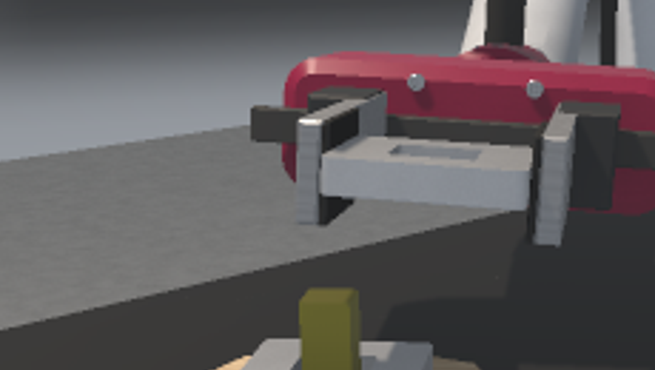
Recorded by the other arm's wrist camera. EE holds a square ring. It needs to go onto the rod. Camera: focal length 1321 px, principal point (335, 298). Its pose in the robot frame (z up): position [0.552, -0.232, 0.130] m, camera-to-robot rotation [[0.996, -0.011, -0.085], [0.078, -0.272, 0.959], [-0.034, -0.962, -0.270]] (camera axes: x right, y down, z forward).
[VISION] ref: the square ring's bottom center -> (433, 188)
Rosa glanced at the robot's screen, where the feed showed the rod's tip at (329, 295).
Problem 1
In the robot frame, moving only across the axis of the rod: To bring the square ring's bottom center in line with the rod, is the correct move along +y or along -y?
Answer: +y
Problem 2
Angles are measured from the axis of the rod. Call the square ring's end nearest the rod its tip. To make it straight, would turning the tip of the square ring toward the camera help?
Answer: No
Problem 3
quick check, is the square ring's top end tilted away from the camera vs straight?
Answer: yes
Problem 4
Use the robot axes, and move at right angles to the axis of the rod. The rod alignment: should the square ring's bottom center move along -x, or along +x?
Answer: -x
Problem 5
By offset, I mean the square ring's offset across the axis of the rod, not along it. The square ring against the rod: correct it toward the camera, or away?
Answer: away
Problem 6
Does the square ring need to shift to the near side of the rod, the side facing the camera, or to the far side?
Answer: far
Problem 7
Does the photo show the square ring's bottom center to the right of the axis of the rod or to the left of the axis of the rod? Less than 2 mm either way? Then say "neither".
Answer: Right
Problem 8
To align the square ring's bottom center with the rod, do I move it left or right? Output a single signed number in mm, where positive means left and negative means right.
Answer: 25.3
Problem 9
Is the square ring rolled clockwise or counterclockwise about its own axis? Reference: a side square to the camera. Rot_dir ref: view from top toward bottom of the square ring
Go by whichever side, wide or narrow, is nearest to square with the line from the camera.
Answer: Clockwise
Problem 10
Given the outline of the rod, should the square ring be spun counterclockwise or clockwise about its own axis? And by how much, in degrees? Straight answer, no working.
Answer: 0 degrees
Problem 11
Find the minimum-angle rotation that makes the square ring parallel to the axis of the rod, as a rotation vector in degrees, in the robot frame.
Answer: [2, -4, 0]
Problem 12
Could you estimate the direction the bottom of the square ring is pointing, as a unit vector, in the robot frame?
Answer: [-0.08, -0.04, -1.00]
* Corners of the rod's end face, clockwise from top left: (309, 288), (358, 289), (349, 303), (298, 302)
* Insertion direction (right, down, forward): [0.03, 0.96, 0.27]
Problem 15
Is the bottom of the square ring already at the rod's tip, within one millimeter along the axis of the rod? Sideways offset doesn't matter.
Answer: No
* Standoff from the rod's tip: 27.8 mm
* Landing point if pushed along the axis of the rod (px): (435, 304)
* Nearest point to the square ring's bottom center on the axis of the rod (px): (325, 183)
